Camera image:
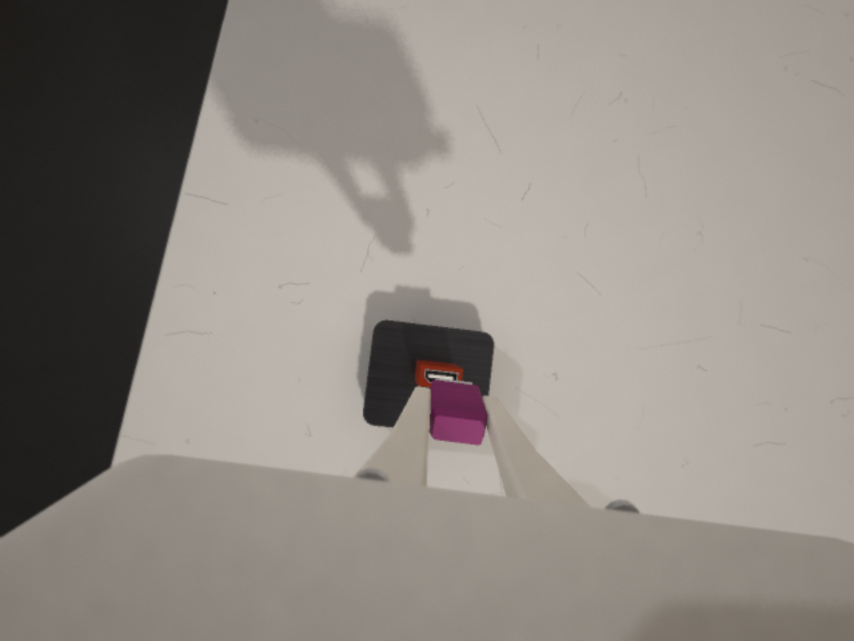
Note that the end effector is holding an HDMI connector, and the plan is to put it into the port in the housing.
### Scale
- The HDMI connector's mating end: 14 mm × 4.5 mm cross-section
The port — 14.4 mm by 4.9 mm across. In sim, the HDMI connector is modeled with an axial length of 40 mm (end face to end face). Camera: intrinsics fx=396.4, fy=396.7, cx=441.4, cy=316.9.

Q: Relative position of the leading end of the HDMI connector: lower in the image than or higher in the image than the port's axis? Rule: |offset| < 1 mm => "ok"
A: ok
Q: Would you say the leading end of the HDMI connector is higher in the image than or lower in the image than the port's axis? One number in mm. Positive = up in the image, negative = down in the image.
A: +0.1
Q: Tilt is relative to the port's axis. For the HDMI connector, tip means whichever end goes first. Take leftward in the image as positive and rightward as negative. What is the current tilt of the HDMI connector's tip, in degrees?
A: -6°
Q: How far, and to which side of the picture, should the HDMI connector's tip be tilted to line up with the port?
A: 6° to the left
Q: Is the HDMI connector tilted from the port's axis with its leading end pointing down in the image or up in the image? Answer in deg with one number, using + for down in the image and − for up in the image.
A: -11
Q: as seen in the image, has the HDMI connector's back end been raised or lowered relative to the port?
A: it's been lowered.
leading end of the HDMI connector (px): [452, 385]
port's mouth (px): [440, 377]
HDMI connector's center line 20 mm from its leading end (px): [455, 404]
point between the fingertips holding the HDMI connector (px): [455, 398]
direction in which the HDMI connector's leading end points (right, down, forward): [-0.01, -0.15, 0.99]
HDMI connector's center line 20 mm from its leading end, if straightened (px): [462, 393]
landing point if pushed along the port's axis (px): [442, 377]
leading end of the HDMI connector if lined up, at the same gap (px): [450, 385]
